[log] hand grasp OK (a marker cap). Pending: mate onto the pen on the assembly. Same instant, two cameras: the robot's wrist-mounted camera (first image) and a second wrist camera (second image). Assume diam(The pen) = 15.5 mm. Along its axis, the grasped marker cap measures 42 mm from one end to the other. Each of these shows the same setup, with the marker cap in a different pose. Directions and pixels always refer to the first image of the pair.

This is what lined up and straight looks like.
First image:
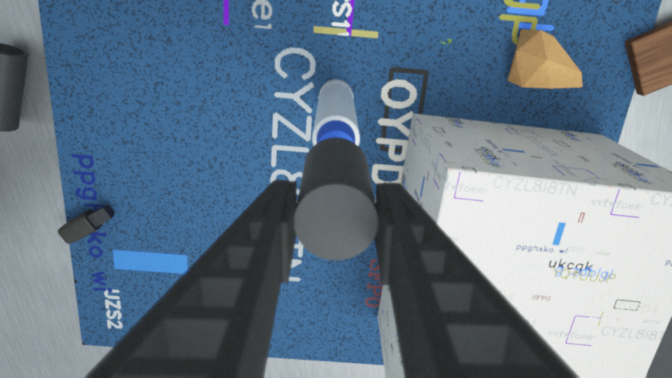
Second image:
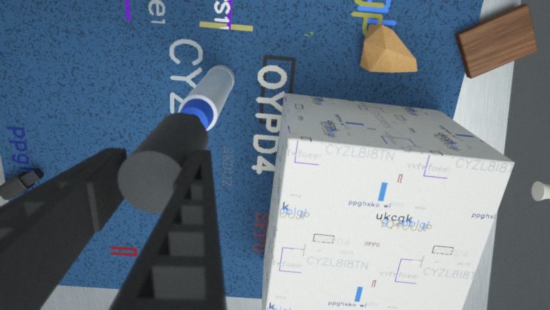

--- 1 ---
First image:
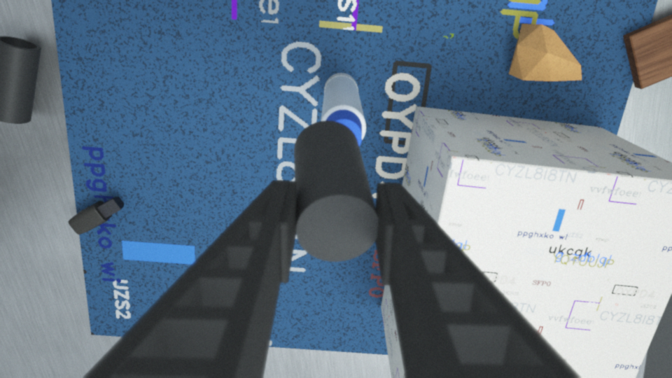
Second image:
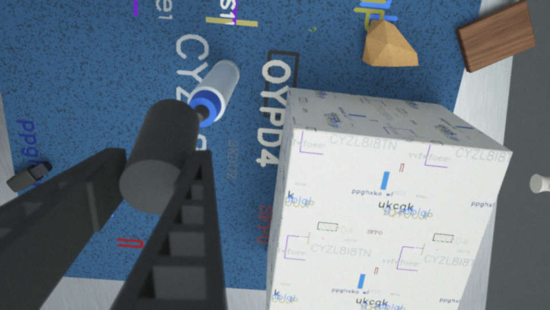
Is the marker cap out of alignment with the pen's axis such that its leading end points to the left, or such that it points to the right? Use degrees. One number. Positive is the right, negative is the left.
-5
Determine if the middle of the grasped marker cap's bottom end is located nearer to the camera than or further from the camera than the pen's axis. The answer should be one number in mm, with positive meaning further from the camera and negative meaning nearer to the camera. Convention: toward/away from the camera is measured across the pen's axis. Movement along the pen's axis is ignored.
-4
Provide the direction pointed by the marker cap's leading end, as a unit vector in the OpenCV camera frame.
[-0.08, -0.54, 0.84]
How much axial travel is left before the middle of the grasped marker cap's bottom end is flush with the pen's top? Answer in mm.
20 mm

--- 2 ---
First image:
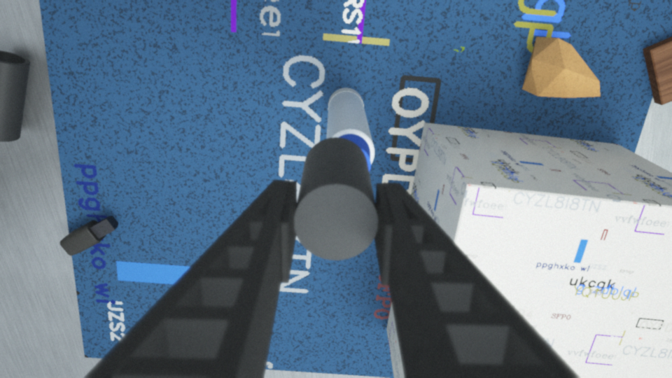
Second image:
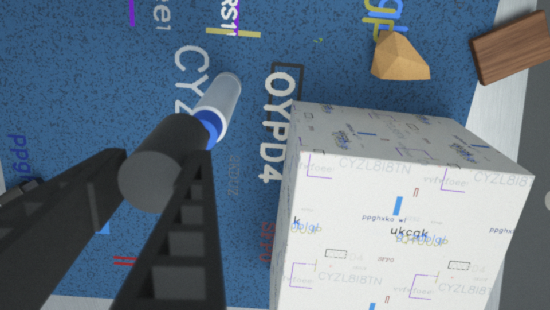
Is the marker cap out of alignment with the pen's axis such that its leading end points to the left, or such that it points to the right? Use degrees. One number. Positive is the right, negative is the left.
0
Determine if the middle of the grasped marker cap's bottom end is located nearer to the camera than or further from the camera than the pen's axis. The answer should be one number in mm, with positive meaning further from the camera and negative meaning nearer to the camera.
-3
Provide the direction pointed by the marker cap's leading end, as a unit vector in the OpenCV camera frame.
[0.00, -0.37, 0.93]
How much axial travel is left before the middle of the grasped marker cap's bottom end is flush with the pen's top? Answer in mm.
3 mm

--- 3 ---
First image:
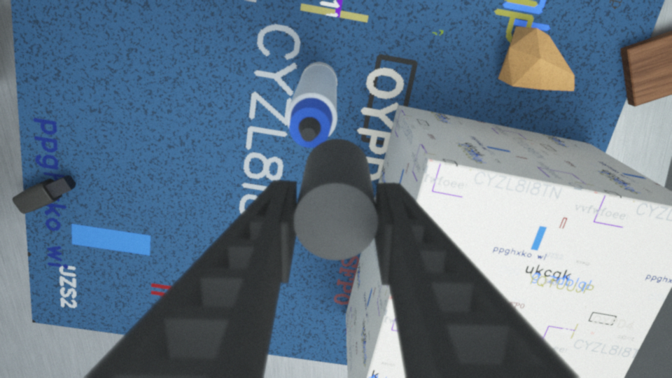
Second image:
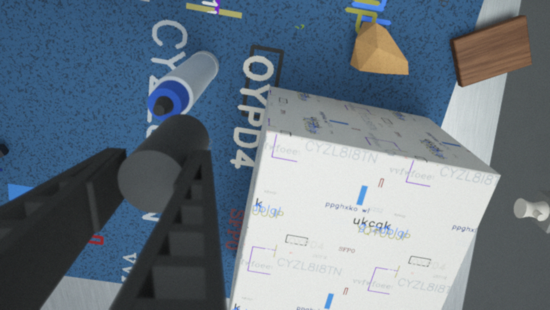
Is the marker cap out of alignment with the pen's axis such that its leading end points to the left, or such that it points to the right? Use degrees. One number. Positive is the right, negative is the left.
1
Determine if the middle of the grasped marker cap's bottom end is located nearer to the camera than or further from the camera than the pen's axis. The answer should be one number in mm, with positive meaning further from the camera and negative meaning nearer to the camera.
10
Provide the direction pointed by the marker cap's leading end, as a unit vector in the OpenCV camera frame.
[0.01, -0.35, 0.94]
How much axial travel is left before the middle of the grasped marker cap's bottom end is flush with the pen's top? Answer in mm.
2 mm

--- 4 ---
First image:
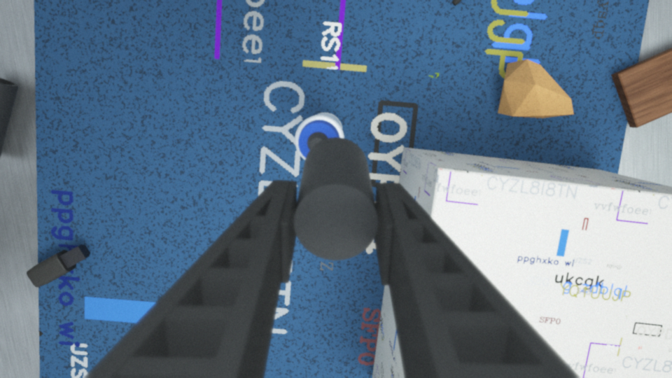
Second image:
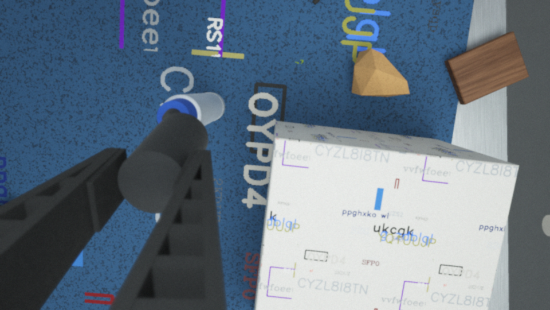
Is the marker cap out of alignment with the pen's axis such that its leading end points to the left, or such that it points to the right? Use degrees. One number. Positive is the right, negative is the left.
0
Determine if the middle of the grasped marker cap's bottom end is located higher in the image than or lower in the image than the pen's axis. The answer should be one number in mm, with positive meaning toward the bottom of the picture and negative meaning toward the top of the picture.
7
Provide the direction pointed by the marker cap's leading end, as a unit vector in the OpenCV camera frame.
[0.00, -0.37, 0.93]
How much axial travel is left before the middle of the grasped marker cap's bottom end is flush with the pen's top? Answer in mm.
2 mm
